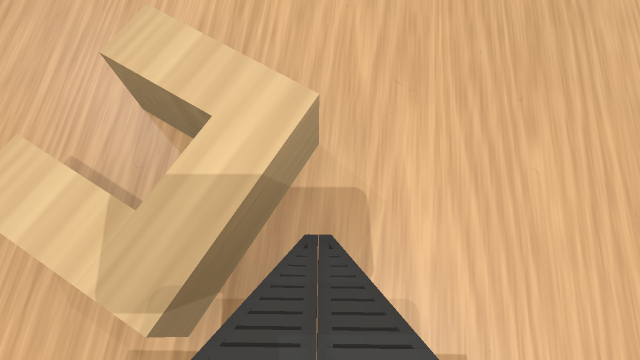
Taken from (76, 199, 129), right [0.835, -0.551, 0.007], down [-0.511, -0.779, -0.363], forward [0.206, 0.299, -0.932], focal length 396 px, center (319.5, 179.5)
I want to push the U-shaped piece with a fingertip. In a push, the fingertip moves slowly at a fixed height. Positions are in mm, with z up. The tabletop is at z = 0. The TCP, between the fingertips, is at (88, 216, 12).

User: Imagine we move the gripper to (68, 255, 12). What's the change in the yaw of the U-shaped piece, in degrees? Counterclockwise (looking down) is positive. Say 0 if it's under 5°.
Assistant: 0

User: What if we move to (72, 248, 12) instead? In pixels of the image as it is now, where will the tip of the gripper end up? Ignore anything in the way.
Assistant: (219, 199)

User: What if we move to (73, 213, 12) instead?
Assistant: (281, 296)

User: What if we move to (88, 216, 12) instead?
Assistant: (317, 257)

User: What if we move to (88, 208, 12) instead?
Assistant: (332, 280)
